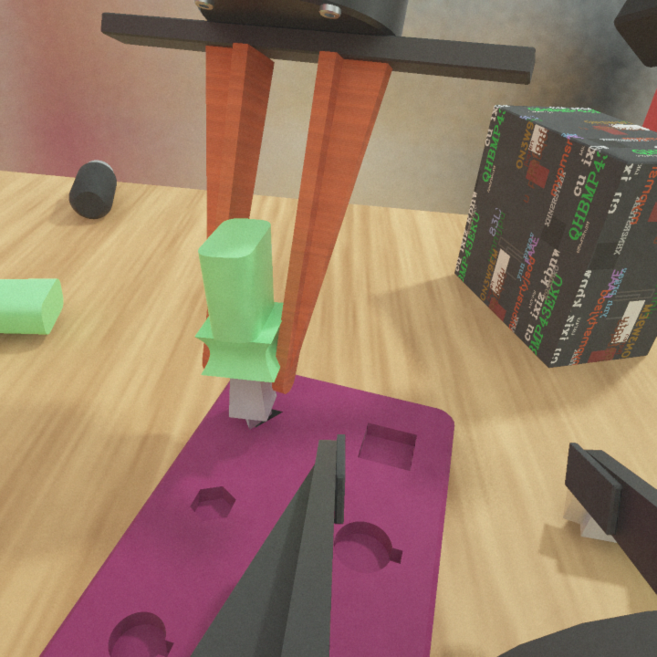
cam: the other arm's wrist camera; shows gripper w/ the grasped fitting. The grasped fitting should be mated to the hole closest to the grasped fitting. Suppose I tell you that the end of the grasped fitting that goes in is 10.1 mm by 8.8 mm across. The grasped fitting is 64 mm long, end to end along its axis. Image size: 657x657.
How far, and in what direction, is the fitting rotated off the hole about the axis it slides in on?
5 degrees counterclockwise

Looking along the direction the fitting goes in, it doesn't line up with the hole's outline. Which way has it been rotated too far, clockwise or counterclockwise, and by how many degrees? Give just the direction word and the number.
counterclockwise 5

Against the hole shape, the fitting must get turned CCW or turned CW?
CW

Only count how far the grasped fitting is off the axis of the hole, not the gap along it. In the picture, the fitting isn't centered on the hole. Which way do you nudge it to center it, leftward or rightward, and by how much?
Rightward, 2.7 mm

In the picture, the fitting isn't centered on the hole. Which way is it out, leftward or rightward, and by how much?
Leftward, 2.7 mm

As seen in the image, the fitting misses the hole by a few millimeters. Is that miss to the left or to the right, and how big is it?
To the left, 2.7 mm

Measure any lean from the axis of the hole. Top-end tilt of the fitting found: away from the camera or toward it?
The top end is tilted 2° away from the camera.

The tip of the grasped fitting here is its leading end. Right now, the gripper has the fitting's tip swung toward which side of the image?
Right

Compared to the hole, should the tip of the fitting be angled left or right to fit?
Left.

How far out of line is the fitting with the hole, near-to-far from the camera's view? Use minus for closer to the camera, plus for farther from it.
-2.9 mm

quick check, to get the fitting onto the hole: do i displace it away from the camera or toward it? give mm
away from the camera, 2.9 mm
